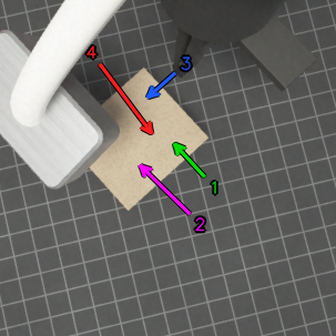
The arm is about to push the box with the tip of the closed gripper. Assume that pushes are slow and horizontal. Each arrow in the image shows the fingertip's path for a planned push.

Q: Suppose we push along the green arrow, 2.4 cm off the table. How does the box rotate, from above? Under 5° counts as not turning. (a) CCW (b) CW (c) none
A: a
